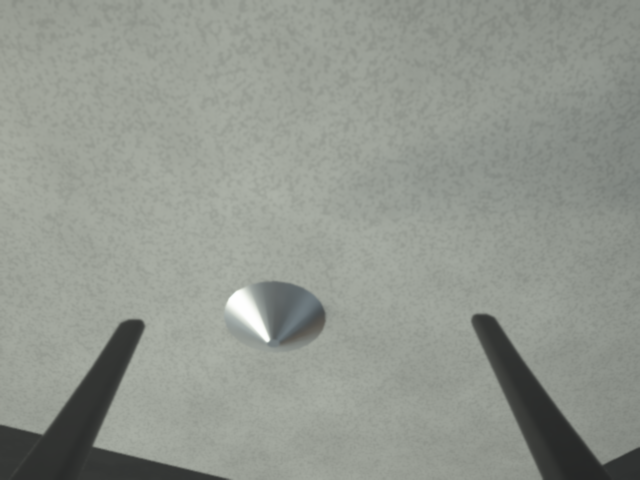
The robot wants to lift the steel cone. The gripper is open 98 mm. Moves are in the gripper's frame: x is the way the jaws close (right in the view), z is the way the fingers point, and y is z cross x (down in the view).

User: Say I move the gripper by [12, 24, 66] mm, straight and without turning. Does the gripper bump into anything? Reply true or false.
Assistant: true

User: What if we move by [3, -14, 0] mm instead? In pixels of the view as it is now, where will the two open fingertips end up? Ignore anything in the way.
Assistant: [144, 288] and [494, 283]

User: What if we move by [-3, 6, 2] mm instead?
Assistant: [142, 333] and [455, 328]

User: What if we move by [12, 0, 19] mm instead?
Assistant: [199, 280] and [485, 277]

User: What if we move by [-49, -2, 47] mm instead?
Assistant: [56, 230] and [308, 228]
